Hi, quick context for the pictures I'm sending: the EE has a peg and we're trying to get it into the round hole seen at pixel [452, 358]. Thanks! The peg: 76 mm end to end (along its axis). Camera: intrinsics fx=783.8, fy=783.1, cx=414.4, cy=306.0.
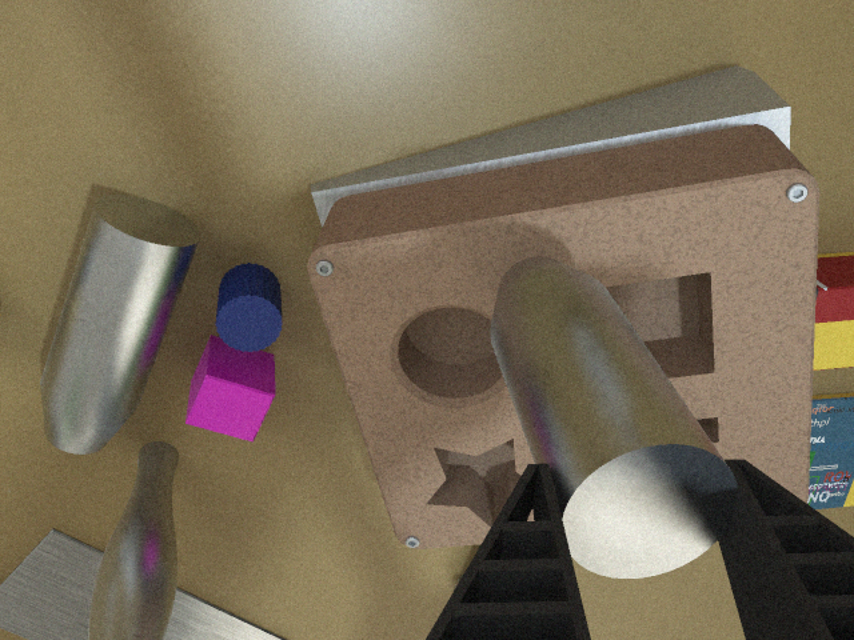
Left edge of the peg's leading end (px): [497, 293]
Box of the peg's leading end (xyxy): [497, 256, 571, 322]
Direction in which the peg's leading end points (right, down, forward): [-0.11, -0.49, 0.87]
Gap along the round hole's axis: 8.4 mm
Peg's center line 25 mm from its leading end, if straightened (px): [539, 348]
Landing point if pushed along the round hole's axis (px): [533, 273]
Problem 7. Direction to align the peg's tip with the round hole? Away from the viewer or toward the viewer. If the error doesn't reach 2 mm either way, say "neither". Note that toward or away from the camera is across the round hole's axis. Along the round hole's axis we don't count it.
Away
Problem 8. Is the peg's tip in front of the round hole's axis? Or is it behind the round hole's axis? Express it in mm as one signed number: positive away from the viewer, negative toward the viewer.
-26.8
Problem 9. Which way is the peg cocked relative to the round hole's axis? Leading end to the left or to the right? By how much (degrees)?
12° left
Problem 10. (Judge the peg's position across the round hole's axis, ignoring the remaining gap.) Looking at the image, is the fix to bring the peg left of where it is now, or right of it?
The fix is to bring it left.
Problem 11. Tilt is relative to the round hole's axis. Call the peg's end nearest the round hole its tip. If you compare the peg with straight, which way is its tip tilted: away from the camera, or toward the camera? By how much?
Away from the camera, 2 degrees
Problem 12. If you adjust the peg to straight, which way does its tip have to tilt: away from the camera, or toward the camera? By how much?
Toward the camera, 2 degrees
